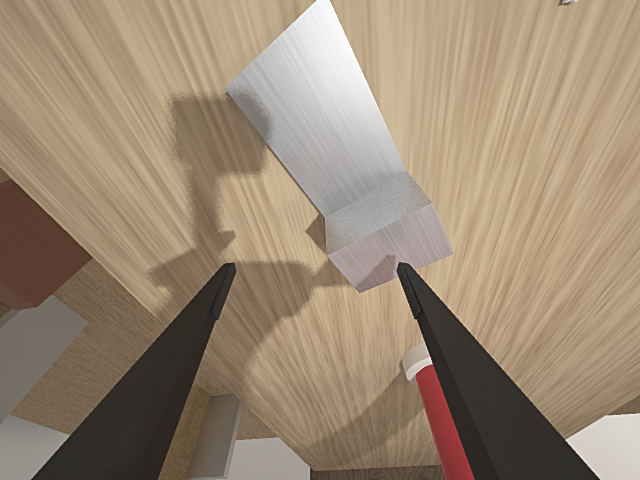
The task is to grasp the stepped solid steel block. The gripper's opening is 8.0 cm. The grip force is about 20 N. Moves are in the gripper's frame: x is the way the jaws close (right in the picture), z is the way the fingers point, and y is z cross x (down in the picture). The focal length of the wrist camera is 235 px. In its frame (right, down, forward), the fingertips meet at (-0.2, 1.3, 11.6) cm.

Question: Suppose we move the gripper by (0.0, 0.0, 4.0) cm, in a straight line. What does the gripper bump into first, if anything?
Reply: The stepped solid steel block

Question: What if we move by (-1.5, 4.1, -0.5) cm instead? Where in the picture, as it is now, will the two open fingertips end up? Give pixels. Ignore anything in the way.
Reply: (222, 324) and (359, 323)

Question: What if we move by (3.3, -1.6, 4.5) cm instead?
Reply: (304, 195) and (436, 196)

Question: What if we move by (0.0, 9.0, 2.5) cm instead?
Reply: (267, 325) and (365, 324)

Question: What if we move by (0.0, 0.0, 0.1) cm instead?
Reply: (236, 264) and (396, 264)
